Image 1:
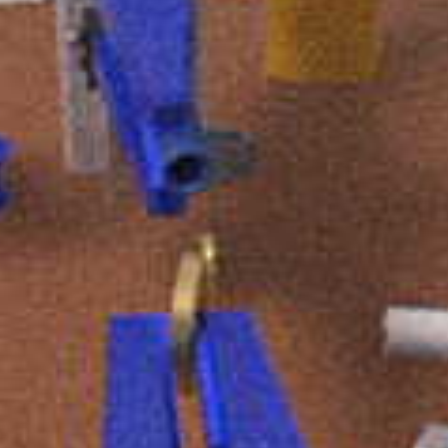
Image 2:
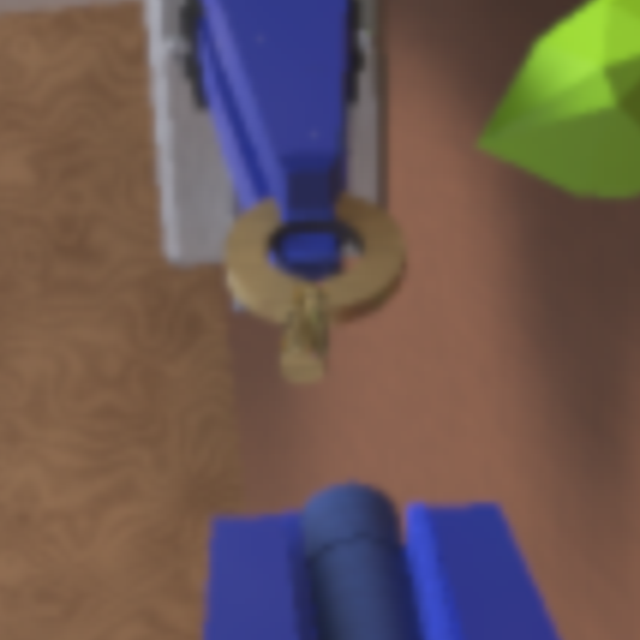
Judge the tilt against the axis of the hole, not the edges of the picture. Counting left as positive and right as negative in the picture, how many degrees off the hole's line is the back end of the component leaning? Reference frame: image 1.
16°
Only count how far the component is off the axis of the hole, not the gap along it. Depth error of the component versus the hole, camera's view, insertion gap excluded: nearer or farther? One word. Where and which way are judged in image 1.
nearer
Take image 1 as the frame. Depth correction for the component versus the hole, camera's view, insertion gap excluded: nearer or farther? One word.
farther
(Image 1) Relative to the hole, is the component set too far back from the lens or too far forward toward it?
Too far forward toward the lens, 2.1 mm.
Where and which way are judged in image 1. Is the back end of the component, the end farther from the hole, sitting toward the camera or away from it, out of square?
Away from it
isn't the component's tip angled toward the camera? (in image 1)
yes
